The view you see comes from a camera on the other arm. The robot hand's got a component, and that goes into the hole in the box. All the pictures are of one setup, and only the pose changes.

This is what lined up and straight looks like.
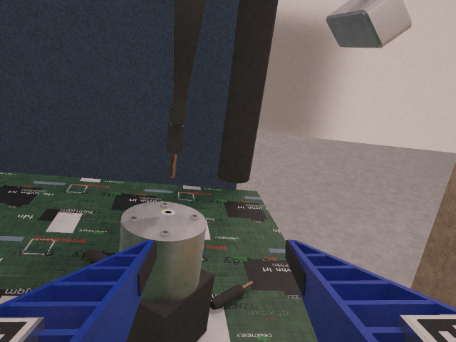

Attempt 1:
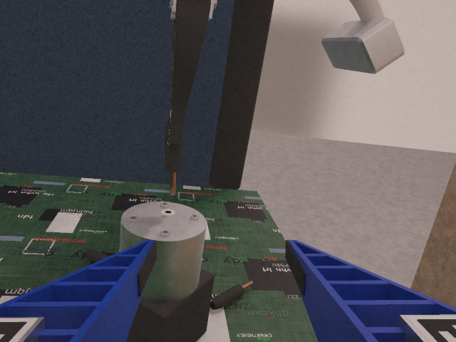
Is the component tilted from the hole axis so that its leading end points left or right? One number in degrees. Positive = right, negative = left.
4.3

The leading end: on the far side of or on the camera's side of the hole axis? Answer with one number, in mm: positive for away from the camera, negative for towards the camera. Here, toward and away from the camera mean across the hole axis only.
-1.6
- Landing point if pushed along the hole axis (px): (170, 213)
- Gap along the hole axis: 14.3 mm

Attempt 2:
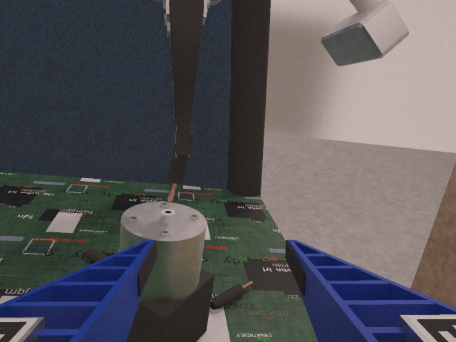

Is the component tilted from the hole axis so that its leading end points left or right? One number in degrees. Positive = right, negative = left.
-7.4

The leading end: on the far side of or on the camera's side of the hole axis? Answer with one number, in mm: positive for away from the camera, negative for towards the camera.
-3.8
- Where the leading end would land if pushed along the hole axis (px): (168, 214)
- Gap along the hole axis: 11.0 mm

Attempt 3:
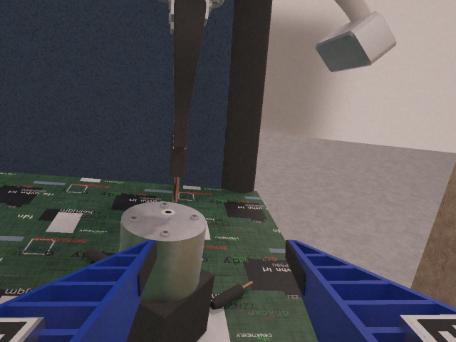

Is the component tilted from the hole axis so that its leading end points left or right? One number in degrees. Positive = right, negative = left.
1.8

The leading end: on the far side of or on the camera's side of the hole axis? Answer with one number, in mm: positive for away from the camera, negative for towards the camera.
-6.2
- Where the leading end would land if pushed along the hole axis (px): (173, 216)
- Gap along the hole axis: 11.3 mm
